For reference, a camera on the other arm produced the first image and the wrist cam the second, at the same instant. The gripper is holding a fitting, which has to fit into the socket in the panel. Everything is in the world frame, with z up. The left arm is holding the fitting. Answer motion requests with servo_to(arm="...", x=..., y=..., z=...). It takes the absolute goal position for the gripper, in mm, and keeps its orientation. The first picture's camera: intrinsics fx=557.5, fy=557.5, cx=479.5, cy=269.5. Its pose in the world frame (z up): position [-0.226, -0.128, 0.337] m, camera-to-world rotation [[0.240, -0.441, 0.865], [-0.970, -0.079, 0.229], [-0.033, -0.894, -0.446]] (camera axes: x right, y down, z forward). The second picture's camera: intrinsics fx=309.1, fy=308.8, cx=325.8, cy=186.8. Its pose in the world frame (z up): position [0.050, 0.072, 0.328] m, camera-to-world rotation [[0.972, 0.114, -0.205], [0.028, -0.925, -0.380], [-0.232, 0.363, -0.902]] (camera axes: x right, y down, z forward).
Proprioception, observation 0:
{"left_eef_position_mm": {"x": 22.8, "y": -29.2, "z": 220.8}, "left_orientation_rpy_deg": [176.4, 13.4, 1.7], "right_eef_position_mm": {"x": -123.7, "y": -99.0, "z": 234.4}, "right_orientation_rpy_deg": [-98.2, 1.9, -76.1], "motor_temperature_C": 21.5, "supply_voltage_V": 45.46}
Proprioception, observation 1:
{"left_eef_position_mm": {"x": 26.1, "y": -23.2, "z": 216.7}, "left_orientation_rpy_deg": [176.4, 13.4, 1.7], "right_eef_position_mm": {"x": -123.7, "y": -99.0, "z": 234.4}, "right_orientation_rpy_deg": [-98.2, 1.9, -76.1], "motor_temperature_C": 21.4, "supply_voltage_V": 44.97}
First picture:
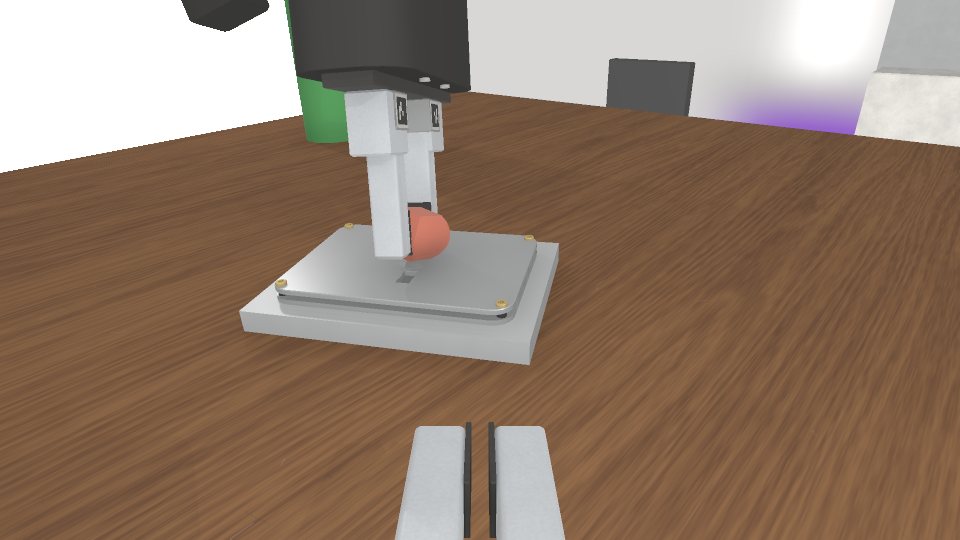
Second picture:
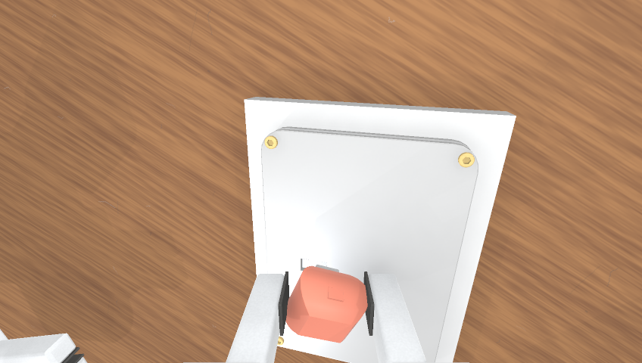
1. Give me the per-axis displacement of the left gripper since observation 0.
{"x": 3.3, "y": 6.0, "z": -4.1}

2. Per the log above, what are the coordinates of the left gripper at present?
{"x": 26.1, "y": -23.2, "z": 216.7}

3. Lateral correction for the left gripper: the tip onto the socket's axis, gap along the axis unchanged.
servo_to(arm="left", x=19.1, y=-24.9, z=216.7)

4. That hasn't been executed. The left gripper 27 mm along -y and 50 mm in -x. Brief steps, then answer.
Now at {"x": 26.1, "y": -23.2, "z": 216.7}
Move by {"x": -50.0, "y": -27.0, "z": 0.0}
x: 26.1 - 50.0 = -23.9
y: -23.2 - 27.0 = -50.2
z: 216.7 + 0.0 = 216.7
So: servo_to(arm="left", x=-23.9, y=-50.2, z=216.7)

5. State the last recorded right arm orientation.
[-98.2, 1.9, -76.1]
